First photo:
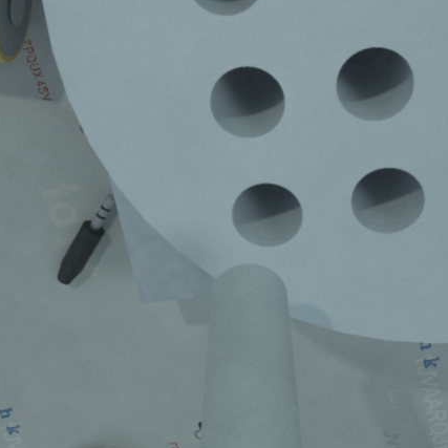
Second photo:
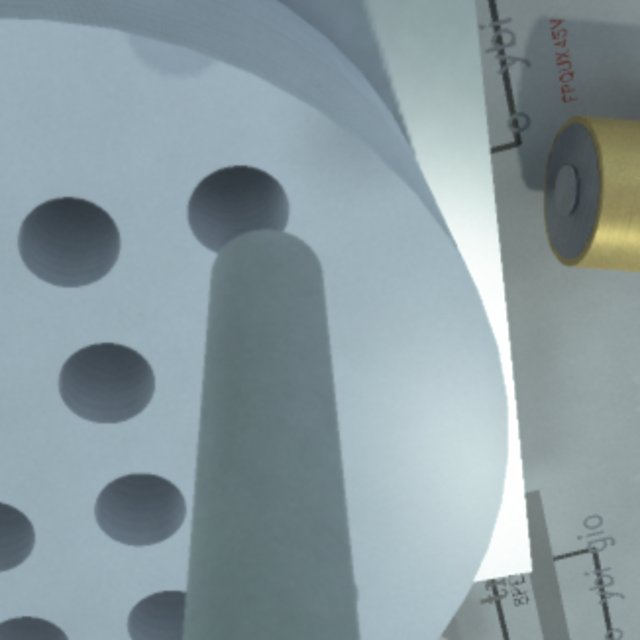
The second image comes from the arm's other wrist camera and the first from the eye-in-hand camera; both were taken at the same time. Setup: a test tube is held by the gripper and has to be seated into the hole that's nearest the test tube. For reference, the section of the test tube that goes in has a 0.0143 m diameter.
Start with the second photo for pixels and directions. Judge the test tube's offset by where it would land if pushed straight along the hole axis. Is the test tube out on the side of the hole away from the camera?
No

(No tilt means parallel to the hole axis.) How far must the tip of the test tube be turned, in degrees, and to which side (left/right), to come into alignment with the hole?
4 degrees, left

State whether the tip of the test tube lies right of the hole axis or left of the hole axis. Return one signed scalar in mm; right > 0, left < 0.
2.7
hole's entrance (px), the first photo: (267, 215)
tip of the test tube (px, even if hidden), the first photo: (249, 294)
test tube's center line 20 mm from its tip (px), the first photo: (249, 360)
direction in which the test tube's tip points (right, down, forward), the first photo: [0.01, -0.37, 0.93]
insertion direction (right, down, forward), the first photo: [0.08, -0.38, 0.92]
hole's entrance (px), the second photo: (238, 212)
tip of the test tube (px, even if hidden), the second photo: (266, 275)
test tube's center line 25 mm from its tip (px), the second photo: (268, 397)
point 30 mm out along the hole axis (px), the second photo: (251, 323)
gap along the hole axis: 25.2 mm
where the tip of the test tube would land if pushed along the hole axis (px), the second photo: (253, 187)
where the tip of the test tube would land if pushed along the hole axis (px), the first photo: (256, 231)
